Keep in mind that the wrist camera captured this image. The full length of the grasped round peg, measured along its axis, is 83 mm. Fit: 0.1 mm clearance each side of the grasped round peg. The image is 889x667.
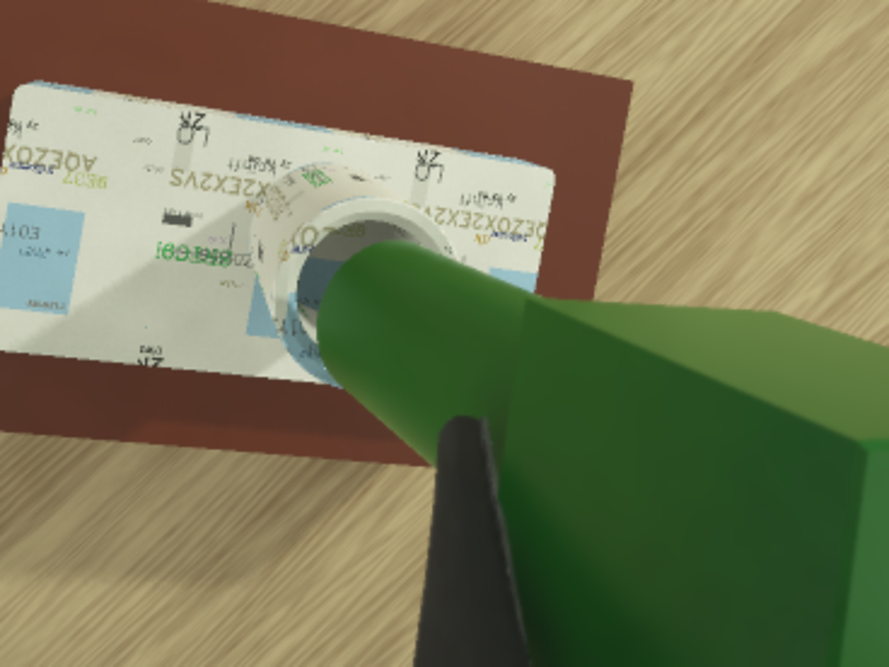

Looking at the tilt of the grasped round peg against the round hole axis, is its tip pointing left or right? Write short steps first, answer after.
Tip at (389, 319)
50 mm back along its center line: (620, 463)
If it were straight, that would be at (521, 489)
The difference has a component of 105.3 px right
At about 9.18 px/mm, that's 105.3 / 9.18 = 11.5 mm
Its rear end leans asin(11.5 / 50) = 13° that way, so its tip points left
Answer: left
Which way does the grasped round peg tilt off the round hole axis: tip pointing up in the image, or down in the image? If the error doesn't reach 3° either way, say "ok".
ok
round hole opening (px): (370, 294)
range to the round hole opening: 14.7 cm
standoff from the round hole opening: 12.6 mm
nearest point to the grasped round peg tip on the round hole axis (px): (389, 319)
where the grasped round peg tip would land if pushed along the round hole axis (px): (370, 294)
